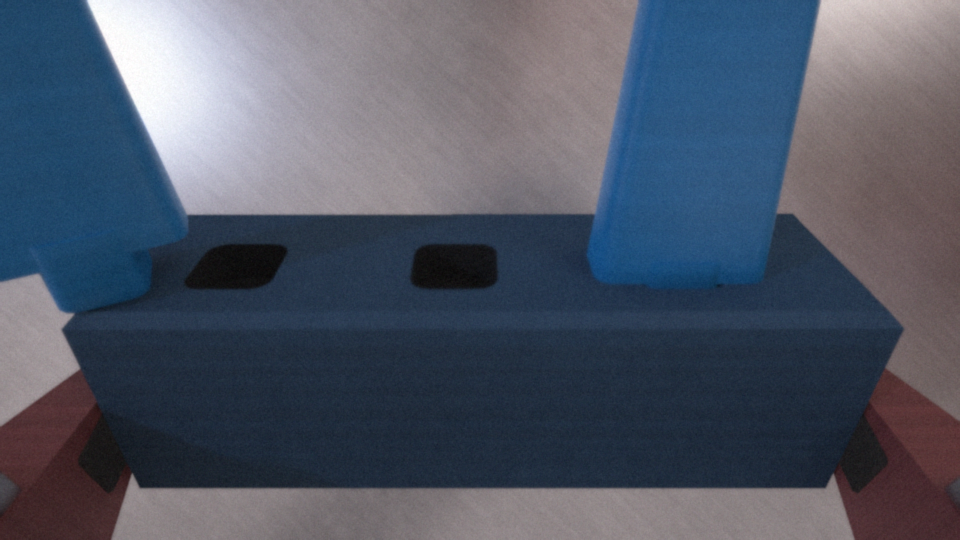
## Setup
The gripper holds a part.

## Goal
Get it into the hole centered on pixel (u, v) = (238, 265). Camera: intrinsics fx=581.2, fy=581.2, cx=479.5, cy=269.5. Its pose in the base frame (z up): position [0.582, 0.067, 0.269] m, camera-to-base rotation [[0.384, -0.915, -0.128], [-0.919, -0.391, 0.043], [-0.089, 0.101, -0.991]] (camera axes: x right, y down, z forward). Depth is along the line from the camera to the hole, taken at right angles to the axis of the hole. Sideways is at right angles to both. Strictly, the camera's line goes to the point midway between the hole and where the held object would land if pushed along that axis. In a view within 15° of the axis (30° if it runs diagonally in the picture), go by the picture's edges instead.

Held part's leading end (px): (109, 285)
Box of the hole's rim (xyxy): [176, 244, 292, 289]
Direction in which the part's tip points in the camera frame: [0.05, 0.84, 0.54]

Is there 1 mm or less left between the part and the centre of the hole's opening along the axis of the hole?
Yes
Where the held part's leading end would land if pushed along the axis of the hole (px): (110, 288)
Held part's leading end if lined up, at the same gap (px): (237, 262)

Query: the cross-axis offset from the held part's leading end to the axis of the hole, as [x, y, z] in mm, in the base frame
[7.2, -11.1, -5.9]

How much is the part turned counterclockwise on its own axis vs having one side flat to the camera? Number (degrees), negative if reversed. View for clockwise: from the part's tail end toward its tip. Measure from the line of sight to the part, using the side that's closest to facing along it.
-14.4

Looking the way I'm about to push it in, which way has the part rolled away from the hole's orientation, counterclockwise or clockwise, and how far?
Counterclockwise, 24.5°.

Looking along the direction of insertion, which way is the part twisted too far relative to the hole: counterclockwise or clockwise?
counterclockwise

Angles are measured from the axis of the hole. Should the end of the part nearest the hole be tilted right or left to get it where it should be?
left

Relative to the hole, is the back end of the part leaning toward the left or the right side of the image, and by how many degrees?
Toward the left side, 2.5 degrees

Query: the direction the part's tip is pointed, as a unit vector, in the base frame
[-0.82, -0.36, -0.45]

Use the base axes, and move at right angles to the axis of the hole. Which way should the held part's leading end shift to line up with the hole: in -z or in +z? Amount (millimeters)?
5.9 mm -z

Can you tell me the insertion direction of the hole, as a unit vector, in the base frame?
[-0.84, -0.31, -0.45]
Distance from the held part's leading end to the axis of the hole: 14.5 mm
